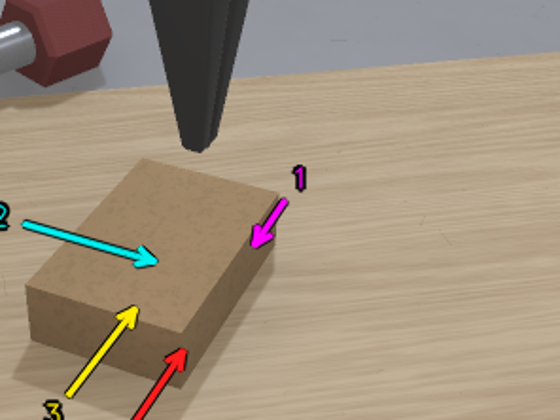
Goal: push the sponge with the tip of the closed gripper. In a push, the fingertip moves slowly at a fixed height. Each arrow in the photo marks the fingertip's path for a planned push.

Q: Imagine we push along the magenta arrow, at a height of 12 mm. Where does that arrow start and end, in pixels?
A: From (284, 201) to (255, 244)

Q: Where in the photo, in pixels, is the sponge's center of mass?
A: (159, 263)

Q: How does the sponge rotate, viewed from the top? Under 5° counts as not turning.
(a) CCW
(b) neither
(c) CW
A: c
